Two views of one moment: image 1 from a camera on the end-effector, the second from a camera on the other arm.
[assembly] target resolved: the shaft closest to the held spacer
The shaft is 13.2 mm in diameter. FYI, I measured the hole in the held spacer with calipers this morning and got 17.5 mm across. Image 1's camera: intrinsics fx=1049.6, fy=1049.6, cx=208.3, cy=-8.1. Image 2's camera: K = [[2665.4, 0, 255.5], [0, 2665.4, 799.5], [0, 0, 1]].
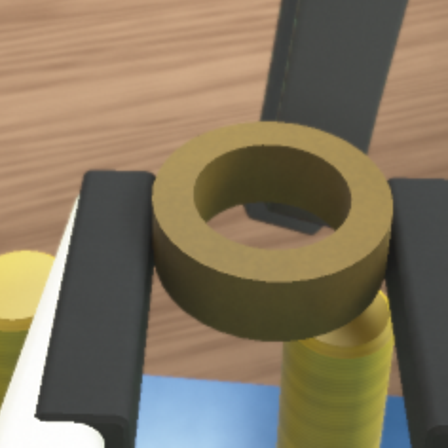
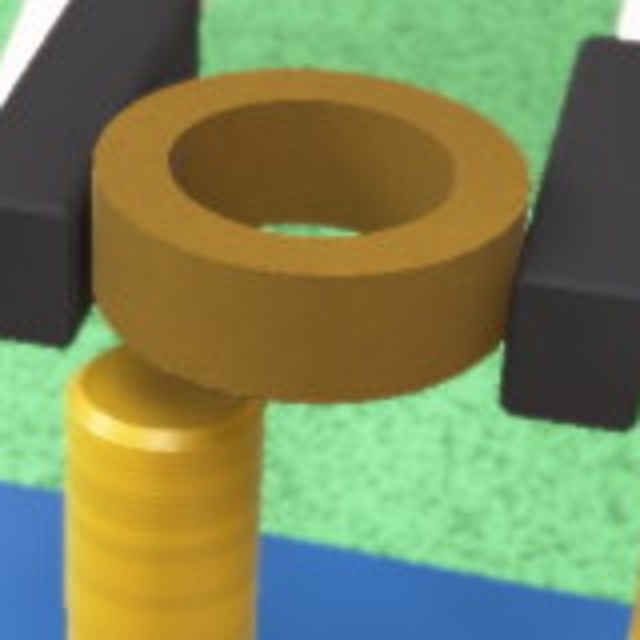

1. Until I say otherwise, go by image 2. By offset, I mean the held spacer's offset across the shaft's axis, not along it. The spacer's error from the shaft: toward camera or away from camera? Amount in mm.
Toward camera, 2 mm.
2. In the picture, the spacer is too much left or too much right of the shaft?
Too much right
